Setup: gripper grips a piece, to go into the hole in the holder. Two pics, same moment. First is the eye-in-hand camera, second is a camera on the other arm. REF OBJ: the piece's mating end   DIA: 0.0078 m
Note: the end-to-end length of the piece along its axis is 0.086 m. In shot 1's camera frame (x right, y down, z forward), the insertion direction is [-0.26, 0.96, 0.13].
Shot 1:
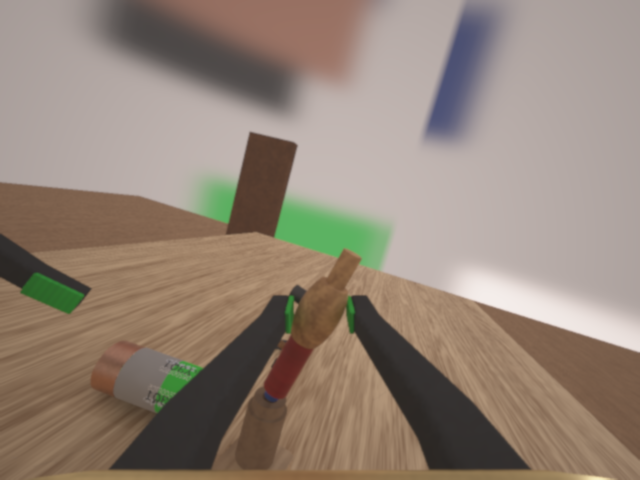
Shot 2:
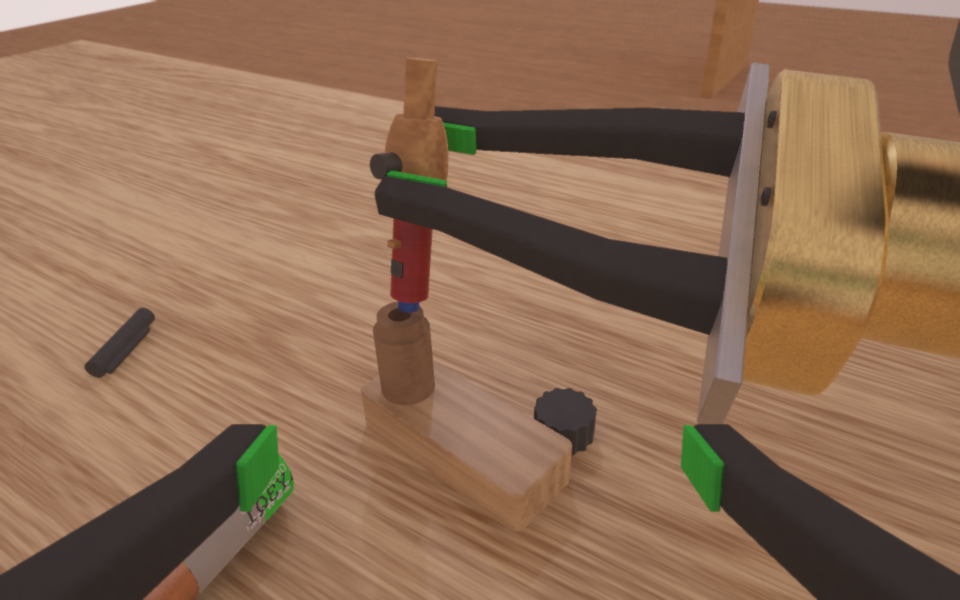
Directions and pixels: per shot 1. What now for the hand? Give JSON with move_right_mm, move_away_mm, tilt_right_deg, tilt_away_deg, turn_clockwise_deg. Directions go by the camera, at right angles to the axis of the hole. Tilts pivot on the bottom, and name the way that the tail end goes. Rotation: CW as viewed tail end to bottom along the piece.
{"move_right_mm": -0.2, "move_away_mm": 3.8, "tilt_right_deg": -13, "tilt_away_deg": 2, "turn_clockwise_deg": 0}
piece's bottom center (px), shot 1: (271, 395)
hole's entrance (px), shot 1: (270, 396)
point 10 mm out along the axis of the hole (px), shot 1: (275, 380)
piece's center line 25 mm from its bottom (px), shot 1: (293, 356)
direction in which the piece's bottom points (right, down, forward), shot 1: [-0.48, 0.87, 0.15]
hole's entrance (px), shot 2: (399, 314)
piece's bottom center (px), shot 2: (408, 308)
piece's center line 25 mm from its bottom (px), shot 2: (412, 243)
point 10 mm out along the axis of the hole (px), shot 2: (397, 291)
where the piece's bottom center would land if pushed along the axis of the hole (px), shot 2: (409, 316)
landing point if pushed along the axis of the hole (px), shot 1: (269, 401)

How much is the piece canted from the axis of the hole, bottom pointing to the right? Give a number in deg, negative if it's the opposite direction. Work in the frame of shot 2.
-8

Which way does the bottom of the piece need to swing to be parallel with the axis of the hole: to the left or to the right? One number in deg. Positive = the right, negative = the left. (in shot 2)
+8
